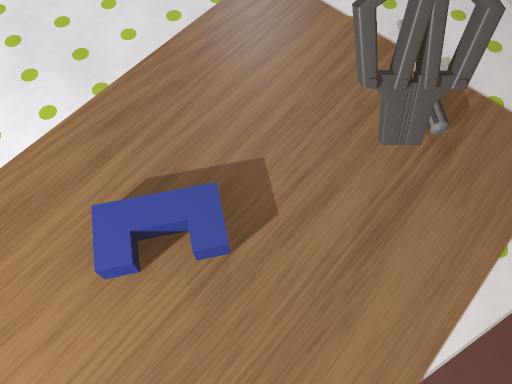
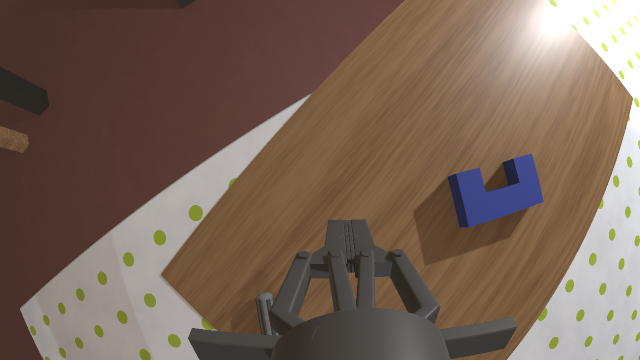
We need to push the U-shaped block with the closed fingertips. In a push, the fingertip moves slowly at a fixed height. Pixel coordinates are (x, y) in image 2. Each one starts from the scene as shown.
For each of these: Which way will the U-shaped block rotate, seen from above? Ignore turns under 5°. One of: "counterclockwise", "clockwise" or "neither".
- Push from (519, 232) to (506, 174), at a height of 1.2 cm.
counterclockwise
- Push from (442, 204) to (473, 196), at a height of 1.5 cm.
neither
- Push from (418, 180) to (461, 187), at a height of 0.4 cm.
neither
